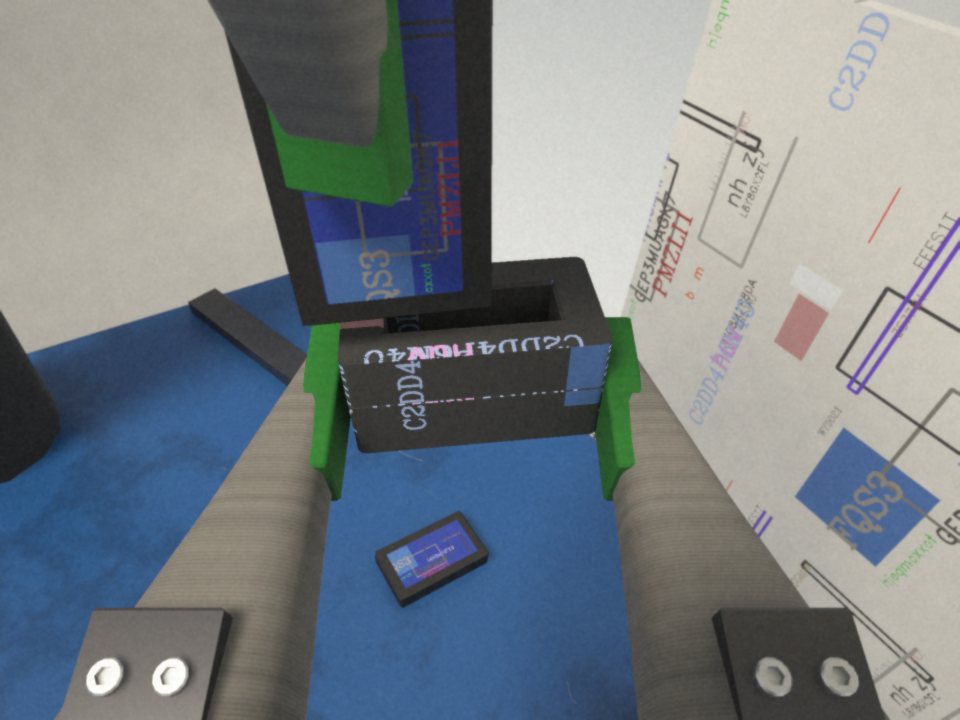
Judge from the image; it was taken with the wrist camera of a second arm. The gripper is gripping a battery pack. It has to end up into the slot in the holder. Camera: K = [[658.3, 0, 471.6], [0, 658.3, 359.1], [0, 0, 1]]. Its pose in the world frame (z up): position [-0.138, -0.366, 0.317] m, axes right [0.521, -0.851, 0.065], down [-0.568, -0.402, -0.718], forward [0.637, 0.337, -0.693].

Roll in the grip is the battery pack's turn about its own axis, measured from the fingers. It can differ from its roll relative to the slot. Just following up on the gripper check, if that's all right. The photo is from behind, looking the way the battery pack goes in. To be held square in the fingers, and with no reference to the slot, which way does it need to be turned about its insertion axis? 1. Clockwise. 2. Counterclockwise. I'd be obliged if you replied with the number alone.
1
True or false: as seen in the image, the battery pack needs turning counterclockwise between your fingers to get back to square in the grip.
False
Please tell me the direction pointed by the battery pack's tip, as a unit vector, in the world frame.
[0.05, -0.07, -1.00]
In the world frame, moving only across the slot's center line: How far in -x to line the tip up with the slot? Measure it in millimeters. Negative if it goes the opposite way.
-12
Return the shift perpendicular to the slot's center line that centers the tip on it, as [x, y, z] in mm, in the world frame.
[11.8, -6.7, 1.0]
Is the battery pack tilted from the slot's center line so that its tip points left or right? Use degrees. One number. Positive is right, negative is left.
0
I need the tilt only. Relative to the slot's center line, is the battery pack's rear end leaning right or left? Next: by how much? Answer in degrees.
0°
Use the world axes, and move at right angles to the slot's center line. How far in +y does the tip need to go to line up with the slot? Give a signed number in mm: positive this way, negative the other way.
-7
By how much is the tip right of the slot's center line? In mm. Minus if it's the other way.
-12
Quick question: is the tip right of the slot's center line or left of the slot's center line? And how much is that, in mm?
left, 12 mm
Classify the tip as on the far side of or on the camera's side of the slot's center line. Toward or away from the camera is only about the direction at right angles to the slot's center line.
camera's side
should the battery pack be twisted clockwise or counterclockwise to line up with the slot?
clockwise
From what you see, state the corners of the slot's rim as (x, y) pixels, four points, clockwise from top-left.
(383, 294), (551, 282), (561, 317), (383, 331)
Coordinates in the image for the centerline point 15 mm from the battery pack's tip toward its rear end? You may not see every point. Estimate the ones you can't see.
(387, 226)
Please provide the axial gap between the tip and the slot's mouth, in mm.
6 mm
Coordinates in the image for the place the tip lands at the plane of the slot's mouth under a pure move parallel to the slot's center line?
(400, 331)
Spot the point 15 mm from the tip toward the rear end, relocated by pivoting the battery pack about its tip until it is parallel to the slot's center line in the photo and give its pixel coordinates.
(387, 226)
